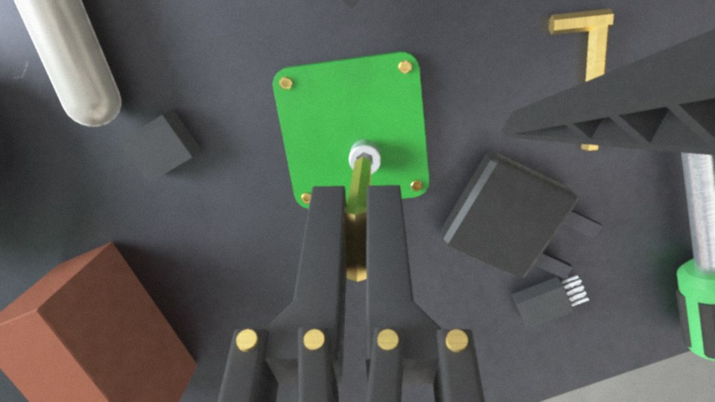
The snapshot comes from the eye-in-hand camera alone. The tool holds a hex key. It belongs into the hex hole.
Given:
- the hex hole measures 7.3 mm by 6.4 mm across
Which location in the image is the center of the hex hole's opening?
(364, 160)

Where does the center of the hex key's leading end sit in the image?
(363, 165)

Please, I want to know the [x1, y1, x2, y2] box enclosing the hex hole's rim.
[356, 152, 373, 169]

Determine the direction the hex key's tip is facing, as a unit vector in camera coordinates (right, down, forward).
[0.05, -0.38, 0.92]

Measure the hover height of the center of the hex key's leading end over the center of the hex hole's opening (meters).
0.0117

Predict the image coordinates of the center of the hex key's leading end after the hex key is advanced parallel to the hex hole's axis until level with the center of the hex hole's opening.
(364, 155)

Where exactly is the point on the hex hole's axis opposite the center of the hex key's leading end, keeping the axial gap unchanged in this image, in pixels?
(364, 170)

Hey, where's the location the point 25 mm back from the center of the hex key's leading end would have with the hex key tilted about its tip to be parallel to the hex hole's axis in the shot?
(360, 188)

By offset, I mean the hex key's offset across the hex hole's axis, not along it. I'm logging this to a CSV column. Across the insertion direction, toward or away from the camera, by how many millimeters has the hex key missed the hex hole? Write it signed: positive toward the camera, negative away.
1.9

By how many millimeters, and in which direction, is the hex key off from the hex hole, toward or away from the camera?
1.9 mm toward the camera

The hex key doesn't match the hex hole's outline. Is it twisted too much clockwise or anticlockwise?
clockwise

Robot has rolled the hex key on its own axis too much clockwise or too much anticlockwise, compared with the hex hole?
clockwise
